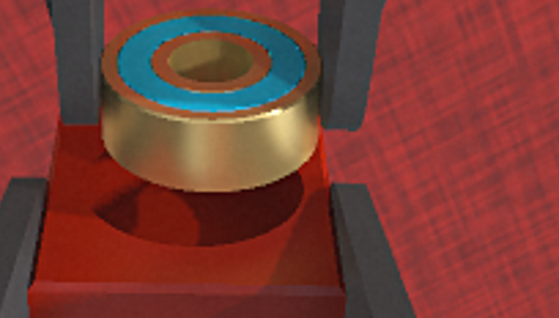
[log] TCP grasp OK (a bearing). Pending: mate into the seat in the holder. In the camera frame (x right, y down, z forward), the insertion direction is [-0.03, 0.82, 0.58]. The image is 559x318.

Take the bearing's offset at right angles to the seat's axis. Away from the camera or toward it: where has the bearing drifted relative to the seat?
Away from it
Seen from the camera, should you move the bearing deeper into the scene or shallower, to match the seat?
Shallower
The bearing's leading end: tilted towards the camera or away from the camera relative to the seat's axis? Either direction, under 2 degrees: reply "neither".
Away
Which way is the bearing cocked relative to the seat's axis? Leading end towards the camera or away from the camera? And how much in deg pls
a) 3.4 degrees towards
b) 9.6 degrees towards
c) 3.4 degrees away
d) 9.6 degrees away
c
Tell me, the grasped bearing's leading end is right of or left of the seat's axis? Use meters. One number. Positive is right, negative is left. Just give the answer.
0.002
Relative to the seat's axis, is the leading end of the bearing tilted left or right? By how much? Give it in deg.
0.8 degrees right
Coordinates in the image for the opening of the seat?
(193, 184)
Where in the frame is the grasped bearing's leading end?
(210, 129)
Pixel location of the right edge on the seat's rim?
(303, 186)
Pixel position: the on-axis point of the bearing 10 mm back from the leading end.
(211, 60)
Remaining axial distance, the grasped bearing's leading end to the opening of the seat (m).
0.007 m
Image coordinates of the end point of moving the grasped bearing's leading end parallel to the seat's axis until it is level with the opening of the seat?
(209, 175)
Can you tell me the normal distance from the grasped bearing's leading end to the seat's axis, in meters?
0.003
